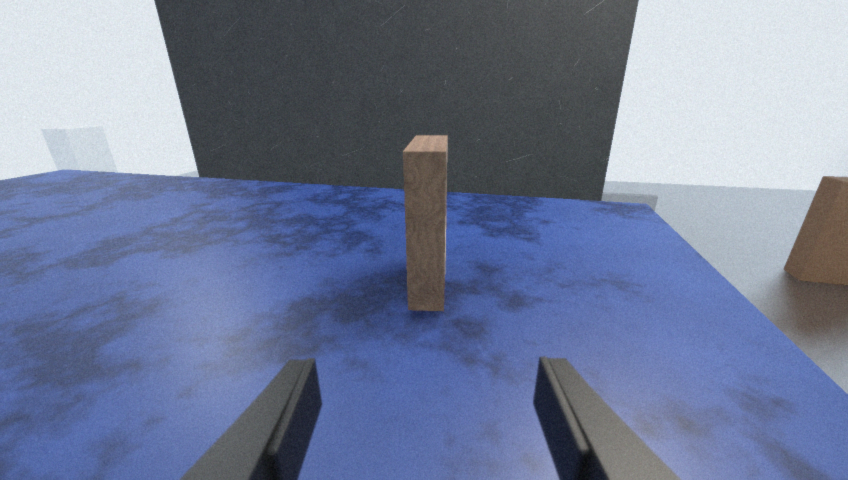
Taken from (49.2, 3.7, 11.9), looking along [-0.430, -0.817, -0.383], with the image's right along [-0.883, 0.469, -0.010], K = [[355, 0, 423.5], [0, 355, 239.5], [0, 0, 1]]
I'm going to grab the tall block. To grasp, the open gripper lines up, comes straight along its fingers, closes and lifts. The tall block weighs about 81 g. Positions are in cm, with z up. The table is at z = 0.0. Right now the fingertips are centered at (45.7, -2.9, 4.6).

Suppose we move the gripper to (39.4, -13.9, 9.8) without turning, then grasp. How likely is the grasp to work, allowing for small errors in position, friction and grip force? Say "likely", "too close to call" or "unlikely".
too close to call
